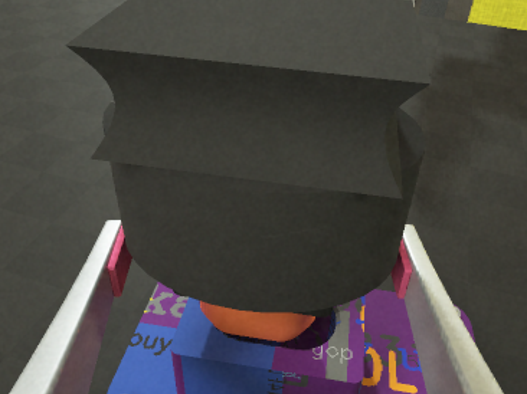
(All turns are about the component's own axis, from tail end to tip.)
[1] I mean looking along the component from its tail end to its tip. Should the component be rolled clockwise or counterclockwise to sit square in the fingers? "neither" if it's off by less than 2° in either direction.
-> Counterclockwise

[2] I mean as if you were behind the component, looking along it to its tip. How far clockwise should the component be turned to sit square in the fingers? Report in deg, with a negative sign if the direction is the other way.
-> -10.3

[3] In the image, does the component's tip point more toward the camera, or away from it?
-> Away
